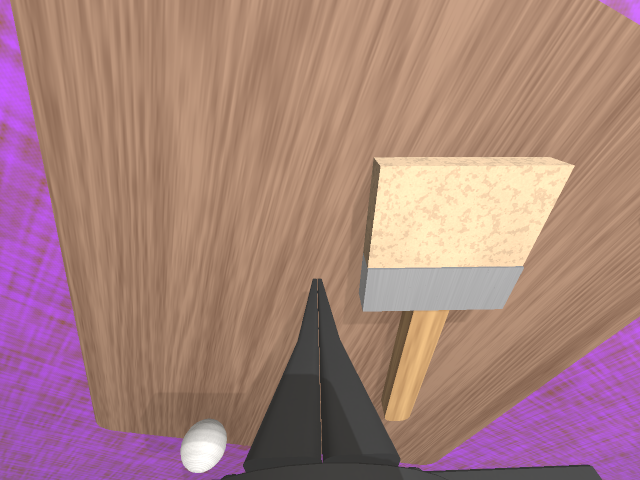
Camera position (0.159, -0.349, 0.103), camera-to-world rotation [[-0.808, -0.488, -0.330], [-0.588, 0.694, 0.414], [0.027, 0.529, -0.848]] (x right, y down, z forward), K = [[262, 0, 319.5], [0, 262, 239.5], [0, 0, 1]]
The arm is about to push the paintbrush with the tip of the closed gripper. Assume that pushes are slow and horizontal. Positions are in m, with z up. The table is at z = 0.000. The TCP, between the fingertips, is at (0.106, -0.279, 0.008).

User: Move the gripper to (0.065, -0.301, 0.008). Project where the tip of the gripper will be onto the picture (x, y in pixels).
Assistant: (410, 297)

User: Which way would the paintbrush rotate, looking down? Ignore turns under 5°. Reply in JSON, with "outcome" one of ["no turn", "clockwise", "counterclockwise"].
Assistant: {"outcome": "no turn"}
